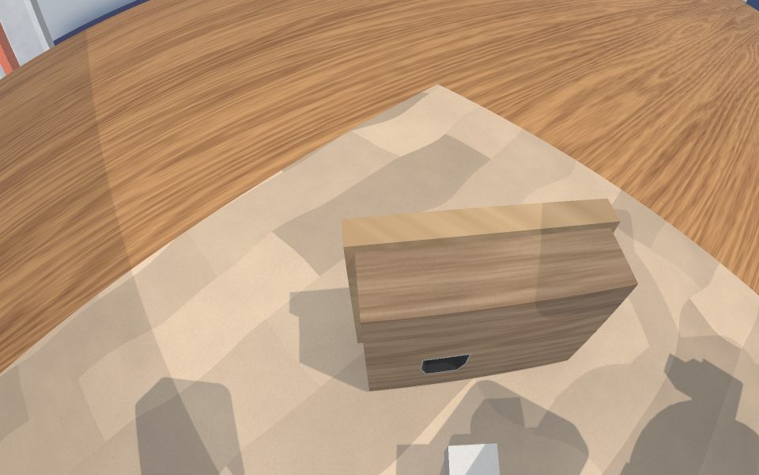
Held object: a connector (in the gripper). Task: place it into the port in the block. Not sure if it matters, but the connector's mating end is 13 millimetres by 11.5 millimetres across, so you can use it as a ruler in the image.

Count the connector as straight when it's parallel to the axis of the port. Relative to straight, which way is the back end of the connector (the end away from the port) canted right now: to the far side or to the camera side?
Camera side
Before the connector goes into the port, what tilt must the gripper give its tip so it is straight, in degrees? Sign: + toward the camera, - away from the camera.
+5°
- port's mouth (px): (444, 364)
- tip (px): (468, 448)
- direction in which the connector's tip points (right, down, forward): [0.01, -0.75, 0.67]
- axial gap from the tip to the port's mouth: 26 mm
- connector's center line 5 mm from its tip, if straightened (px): (471, 465)
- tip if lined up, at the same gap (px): (459, 450)
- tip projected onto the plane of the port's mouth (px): (452, 362)
